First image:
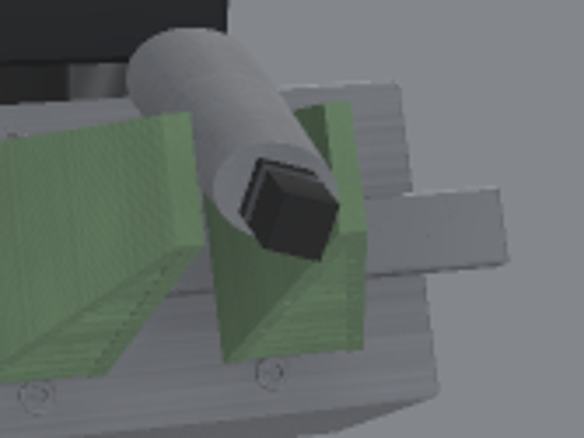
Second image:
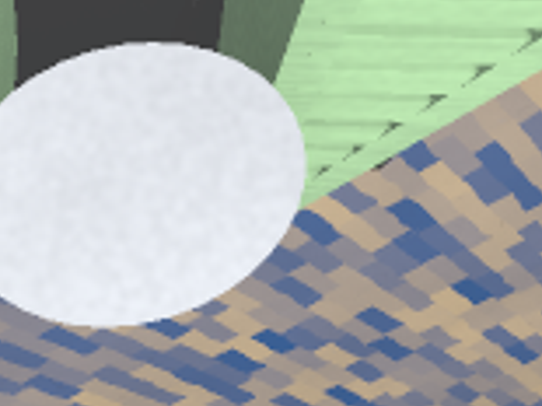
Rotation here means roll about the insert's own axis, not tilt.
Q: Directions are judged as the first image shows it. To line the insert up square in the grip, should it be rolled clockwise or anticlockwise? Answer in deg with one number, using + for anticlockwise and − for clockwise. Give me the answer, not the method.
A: +17
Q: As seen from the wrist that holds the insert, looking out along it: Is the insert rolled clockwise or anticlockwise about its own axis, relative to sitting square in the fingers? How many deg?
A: Anticlockwise, 17°
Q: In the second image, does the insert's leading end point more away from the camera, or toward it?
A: Away
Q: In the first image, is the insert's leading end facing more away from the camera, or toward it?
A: Toward
